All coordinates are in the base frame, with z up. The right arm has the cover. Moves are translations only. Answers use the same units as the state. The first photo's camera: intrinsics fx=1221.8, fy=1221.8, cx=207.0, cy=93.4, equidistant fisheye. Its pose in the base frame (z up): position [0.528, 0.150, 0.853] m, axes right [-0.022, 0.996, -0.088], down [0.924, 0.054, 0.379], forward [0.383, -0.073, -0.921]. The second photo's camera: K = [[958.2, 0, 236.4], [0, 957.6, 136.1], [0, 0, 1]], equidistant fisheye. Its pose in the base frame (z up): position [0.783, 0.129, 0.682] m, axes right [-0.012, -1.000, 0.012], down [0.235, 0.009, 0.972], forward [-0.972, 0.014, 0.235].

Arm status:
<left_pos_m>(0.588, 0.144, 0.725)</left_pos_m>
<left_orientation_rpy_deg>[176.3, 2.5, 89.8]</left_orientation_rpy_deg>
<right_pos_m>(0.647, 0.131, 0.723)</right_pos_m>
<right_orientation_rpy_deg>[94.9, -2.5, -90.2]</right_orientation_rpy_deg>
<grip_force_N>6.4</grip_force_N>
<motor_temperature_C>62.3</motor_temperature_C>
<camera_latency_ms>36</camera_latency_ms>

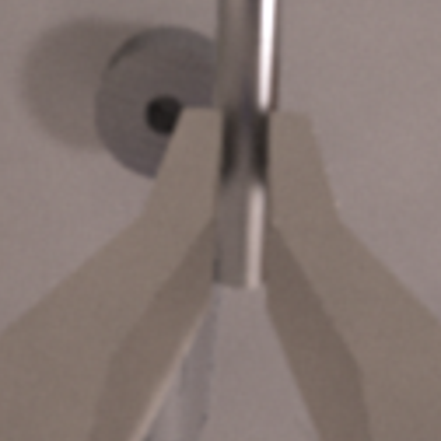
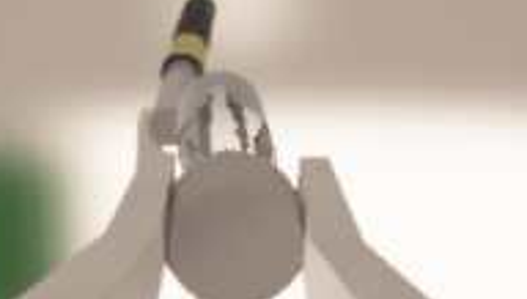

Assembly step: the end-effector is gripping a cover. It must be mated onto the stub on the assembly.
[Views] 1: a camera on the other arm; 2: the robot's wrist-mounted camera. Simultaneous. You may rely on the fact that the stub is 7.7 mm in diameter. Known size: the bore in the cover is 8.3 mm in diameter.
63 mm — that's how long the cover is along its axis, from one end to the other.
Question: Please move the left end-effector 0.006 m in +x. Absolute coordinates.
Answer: (0.594, 0.144, 0.725)
